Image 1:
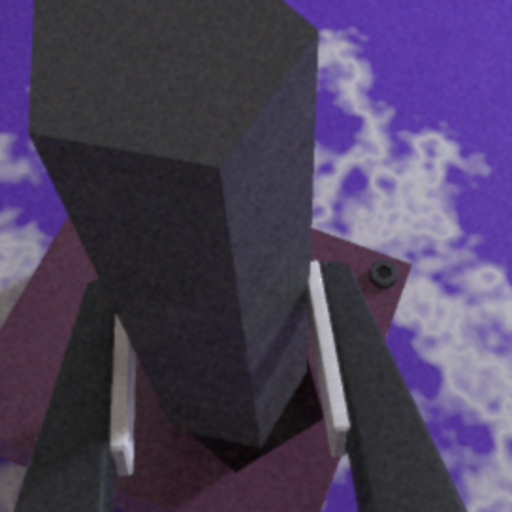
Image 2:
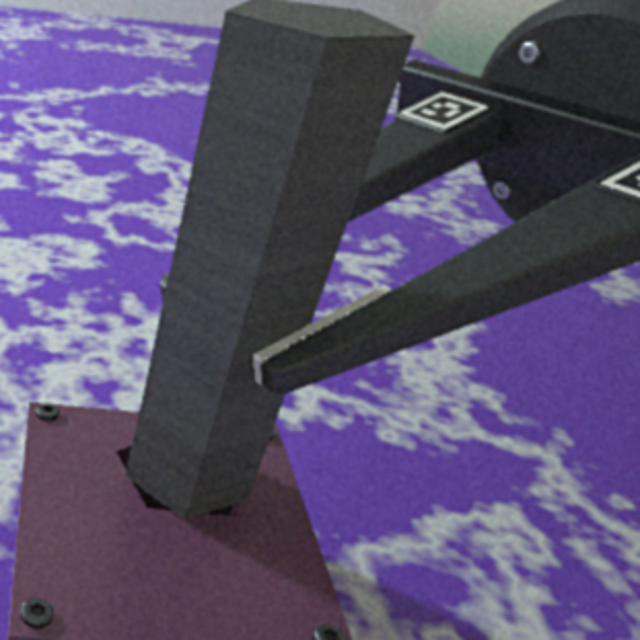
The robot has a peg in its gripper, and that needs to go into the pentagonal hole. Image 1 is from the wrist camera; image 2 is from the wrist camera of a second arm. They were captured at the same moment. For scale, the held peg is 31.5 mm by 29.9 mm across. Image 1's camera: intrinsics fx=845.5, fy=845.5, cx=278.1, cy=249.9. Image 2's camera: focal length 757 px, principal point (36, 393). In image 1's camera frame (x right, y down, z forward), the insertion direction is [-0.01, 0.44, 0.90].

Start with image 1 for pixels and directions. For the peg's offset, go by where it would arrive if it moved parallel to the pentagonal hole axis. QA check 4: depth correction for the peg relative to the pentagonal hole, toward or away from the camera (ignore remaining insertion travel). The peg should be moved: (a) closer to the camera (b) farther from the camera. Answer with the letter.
a

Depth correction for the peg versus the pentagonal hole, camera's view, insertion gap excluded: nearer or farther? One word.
nearer

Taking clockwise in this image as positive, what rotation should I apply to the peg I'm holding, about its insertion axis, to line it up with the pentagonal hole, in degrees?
+28°

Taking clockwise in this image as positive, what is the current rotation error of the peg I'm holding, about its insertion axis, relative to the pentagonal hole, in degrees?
-28°

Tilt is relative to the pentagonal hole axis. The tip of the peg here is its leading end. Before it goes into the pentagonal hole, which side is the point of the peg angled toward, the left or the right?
It's angled toward the right.

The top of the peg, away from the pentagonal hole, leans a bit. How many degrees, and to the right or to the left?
2° to the left
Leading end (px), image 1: (231, 379)
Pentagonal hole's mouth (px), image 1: (243, 386)
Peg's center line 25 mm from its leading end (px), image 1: (222, 337)
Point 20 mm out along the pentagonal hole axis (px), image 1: (241, 356)
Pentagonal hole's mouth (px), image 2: (184, 471)
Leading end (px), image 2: (186, 474)
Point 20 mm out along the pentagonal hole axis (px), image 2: (199, 412)
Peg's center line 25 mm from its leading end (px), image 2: (208, 399)
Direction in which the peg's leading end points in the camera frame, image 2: [-0.08, 0.79, 0.61]
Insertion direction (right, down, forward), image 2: [-0.08, 0.81, 0.58]
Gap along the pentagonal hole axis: 1.8 mm
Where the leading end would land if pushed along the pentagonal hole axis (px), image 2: (185, 479)
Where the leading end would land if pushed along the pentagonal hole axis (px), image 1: (231, 381)

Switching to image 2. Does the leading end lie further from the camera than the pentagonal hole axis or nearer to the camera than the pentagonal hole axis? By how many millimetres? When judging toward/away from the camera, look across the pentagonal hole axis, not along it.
2.8 mm nearer

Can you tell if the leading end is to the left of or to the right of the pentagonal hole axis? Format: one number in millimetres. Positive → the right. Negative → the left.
+0.8

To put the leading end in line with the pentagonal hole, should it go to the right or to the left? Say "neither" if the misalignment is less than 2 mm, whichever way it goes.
neither
